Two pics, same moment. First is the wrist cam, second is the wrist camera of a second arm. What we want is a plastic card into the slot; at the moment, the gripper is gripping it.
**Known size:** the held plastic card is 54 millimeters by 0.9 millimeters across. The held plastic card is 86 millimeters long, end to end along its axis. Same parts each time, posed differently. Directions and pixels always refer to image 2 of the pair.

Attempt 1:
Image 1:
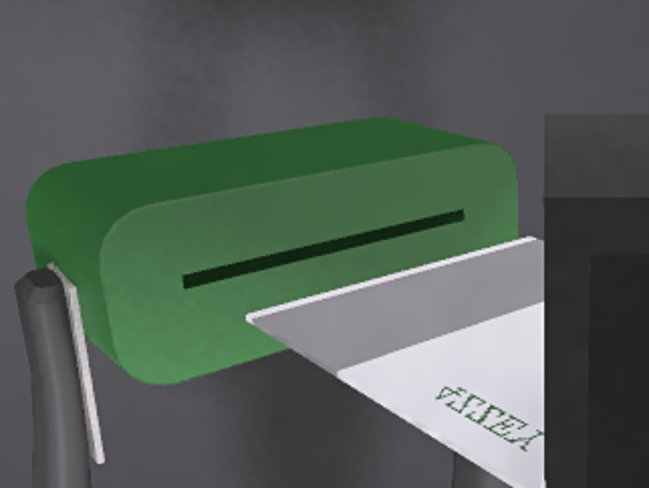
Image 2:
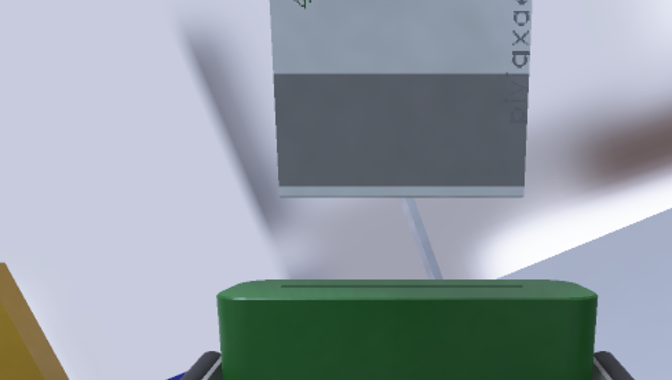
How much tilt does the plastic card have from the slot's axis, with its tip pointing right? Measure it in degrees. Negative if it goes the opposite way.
0
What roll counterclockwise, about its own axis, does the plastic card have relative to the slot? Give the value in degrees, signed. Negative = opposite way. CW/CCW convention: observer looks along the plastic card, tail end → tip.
0
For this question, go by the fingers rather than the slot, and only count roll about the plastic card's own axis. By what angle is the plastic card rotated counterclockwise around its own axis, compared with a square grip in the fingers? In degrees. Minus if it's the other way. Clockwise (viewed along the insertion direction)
0
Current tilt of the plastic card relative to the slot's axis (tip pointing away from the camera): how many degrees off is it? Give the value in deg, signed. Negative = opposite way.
0
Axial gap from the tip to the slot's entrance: 19.9 mm

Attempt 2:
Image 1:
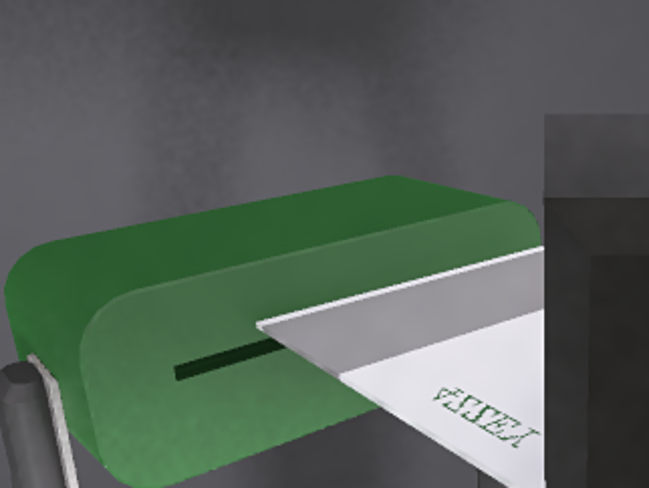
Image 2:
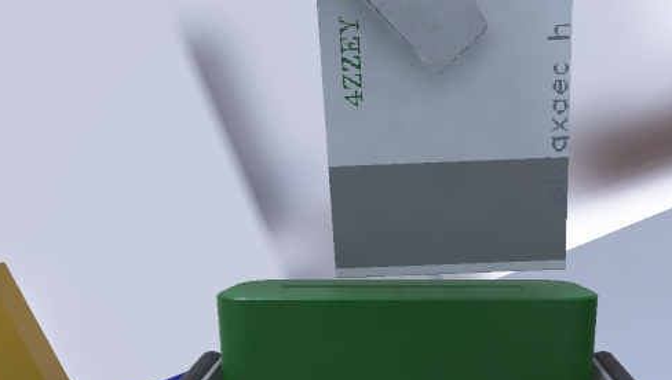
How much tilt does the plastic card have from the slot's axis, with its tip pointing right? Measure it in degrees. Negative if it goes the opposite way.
+2
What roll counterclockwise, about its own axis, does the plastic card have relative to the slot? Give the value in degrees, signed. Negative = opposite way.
0
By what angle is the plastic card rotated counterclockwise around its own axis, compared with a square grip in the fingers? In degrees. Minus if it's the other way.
0
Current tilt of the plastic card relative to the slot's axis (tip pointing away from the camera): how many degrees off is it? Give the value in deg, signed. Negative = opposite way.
+1
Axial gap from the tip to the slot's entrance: 2.4 mm

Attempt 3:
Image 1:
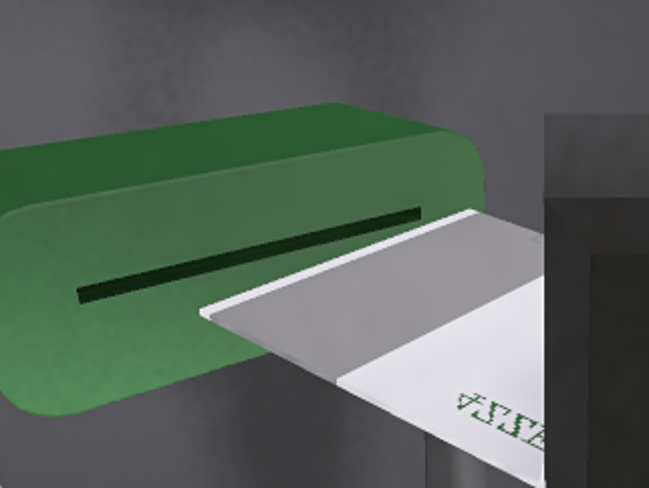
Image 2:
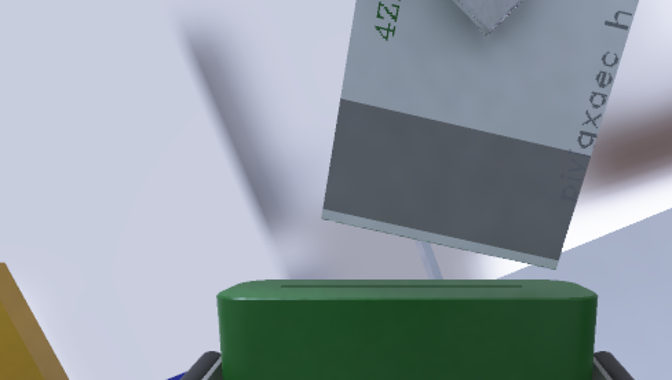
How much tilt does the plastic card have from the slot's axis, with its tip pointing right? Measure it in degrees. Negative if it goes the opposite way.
-12
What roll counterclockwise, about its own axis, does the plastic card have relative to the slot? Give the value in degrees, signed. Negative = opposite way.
-1
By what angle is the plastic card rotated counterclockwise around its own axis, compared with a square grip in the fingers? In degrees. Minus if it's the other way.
+1
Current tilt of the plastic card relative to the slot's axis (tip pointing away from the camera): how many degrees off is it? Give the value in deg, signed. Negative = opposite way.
+7
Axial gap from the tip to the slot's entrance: 9.5 mm

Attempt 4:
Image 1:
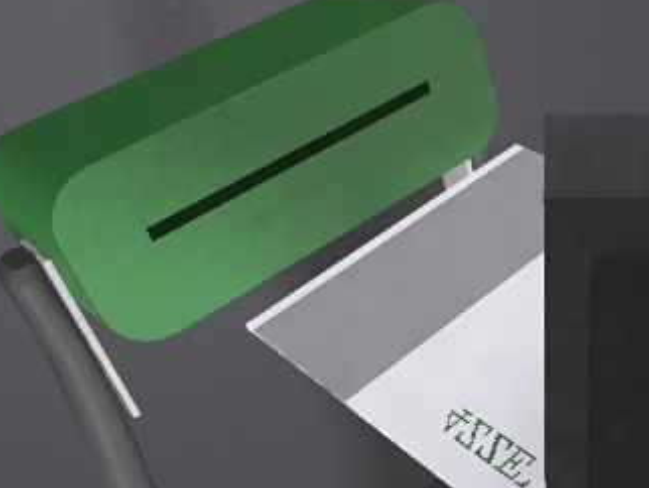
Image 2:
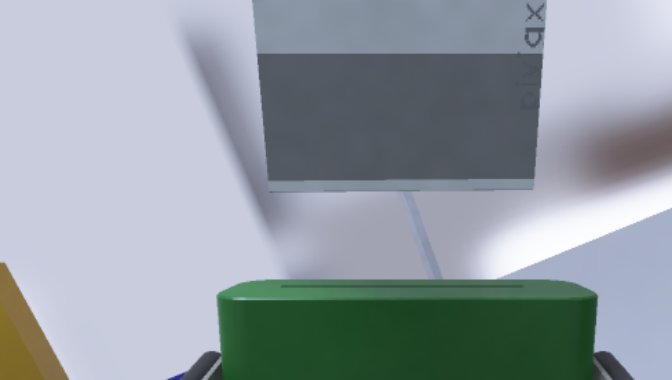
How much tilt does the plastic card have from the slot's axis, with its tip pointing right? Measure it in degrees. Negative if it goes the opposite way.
0
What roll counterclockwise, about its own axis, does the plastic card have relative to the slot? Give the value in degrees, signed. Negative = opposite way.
+3
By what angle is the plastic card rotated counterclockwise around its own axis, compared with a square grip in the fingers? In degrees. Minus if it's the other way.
+20
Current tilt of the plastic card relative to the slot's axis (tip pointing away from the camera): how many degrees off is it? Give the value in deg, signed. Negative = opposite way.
+7
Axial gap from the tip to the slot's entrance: 21.0 mm
